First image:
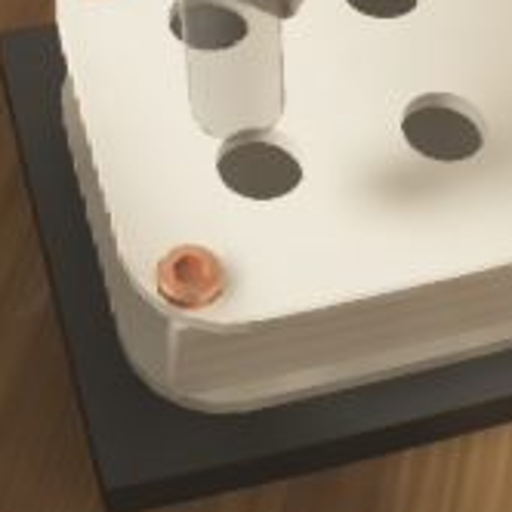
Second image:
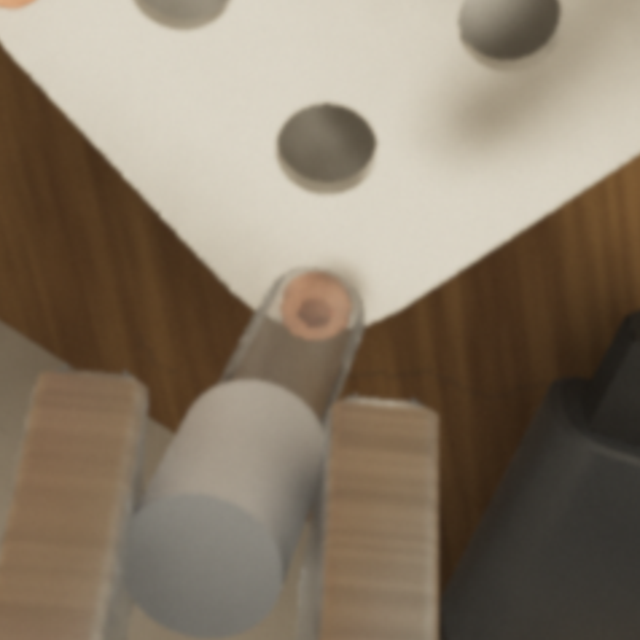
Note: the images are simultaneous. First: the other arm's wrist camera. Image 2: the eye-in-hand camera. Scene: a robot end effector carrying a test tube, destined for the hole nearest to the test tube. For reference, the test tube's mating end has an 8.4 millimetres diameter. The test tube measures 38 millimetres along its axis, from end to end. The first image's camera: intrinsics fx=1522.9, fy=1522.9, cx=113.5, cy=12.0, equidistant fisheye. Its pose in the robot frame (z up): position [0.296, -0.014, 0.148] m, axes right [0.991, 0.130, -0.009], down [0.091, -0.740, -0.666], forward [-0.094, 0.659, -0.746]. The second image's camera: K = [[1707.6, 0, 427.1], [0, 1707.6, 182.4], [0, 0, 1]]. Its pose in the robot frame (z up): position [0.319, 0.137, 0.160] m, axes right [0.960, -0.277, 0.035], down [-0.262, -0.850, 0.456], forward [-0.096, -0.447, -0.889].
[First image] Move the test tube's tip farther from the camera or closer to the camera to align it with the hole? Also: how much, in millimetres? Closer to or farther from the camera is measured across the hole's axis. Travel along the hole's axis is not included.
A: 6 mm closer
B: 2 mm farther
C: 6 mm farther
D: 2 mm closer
C
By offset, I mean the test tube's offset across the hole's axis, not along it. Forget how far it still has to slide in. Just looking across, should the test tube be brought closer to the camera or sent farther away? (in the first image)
farther away
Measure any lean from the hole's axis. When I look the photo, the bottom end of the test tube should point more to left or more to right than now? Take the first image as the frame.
left
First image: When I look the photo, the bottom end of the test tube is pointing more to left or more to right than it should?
right
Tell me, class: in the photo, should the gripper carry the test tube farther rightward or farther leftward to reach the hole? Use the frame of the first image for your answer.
It should carry it farther rightward.
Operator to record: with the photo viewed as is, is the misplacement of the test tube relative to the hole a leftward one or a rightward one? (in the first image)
Leftward
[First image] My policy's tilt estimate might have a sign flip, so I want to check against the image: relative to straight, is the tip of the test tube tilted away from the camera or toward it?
The tip is tilted toward the camera.
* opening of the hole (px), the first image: (260, 163)
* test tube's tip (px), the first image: (237, 112)
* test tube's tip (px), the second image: (315, 310)
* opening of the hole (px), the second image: (326, 149)
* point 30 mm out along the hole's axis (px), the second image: (319, 334)
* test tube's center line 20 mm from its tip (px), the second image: (263, 426)
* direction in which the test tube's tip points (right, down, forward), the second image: [0.12, -0.34, 0.93]
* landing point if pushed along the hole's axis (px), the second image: (319, 217)
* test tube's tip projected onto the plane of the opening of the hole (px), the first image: (229, 212)
